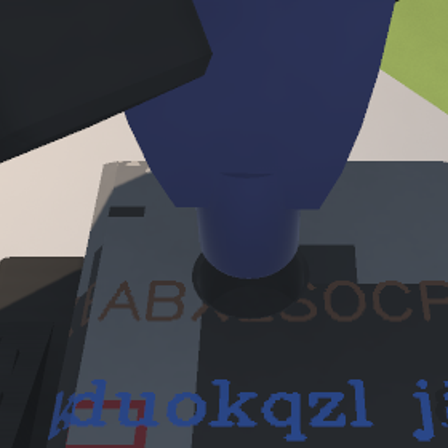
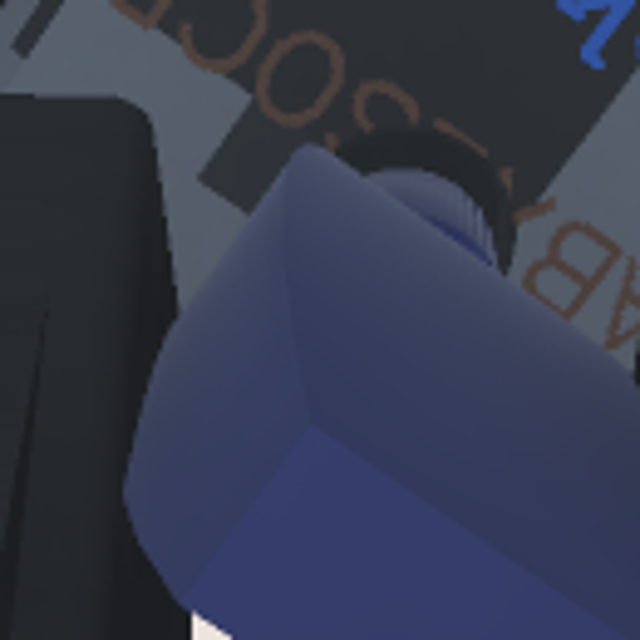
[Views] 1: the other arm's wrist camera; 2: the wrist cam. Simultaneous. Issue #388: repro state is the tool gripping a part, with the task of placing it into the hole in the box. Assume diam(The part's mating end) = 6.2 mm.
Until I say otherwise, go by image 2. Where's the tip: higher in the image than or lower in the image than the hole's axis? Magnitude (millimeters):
0.1 mm lower
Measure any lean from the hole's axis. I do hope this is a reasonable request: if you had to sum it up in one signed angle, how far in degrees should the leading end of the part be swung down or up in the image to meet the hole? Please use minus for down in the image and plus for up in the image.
+2.9°
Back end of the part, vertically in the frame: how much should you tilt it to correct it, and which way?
2.9°, down
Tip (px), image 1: (249, 242)
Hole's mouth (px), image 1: (250, 273)
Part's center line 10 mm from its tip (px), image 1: (247, 108)
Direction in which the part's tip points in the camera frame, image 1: [-0.02, 0.52, 0.85]
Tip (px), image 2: (402, 258)
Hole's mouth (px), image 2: (404, 234)
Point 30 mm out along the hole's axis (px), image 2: (405, 573)
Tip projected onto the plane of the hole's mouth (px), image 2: (402, 238)
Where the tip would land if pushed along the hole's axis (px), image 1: (250, 271)
